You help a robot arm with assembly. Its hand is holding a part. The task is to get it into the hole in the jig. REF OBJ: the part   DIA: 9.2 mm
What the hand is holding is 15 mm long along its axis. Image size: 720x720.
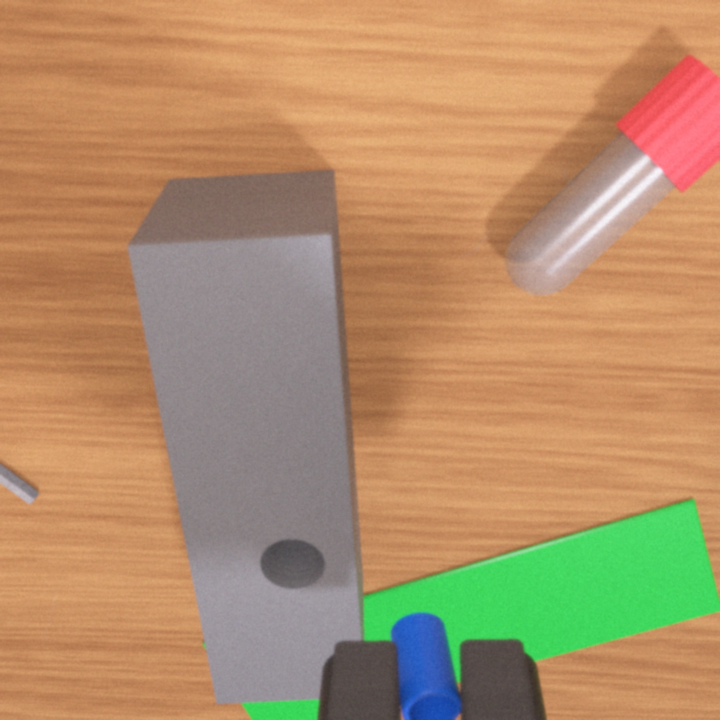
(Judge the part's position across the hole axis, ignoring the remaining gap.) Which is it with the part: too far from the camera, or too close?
Too far from the camera, 4.1 mm.

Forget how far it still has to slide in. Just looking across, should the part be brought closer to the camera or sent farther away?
closer

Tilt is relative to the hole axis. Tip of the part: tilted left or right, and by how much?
Left by 5°

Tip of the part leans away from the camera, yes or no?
No

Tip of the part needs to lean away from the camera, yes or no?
Yes

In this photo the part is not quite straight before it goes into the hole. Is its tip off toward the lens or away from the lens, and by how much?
Toward the lens, 4°

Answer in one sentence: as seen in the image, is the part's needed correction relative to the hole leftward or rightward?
Its needed correction is leftward.

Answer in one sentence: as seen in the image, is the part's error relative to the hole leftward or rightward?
Its error is rightward.
